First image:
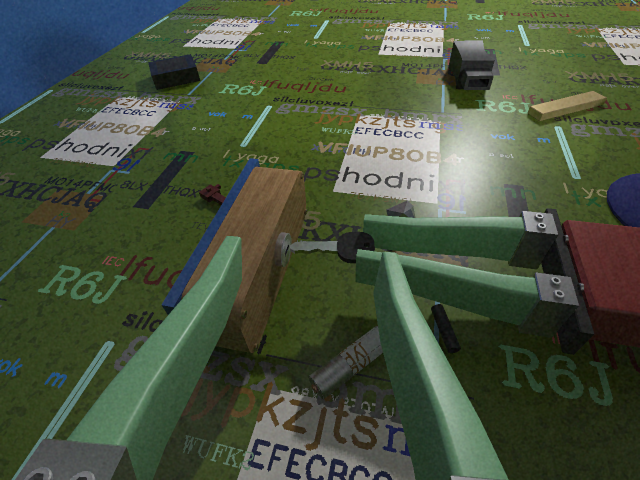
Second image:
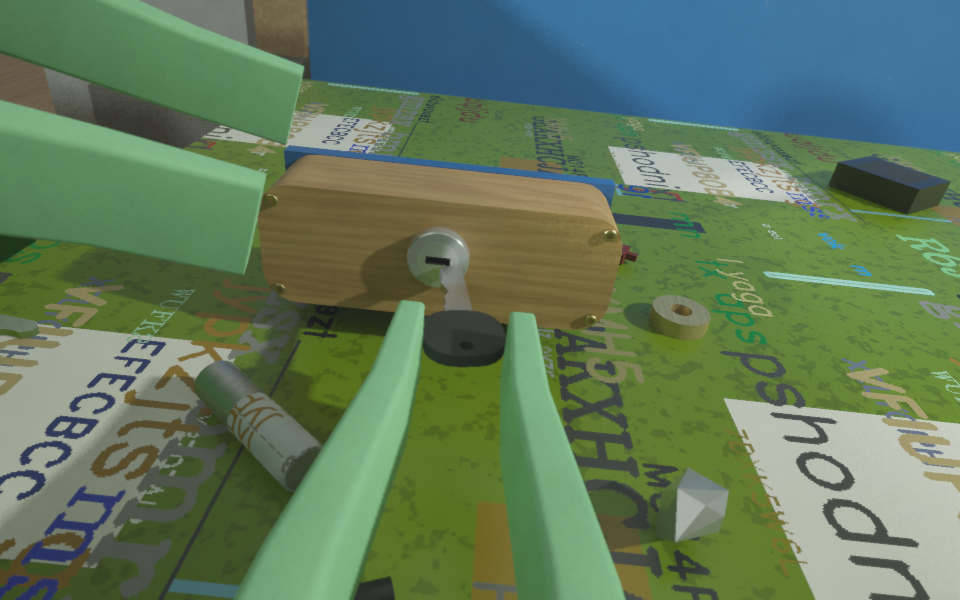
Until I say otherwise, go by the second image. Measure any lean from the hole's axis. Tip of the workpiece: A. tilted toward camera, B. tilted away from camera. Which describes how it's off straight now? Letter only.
B
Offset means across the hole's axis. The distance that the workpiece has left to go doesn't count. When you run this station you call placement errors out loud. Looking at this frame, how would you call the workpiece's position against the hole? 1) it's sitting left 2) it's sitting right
2
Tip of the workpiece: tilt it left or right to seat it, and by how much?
Right by 10.2°
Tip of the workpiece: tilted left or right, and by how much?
Left by 10.2°
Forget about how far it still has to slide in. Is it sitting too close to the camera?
No
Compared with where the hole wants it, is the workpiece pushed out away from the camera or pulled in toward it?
Pushed out
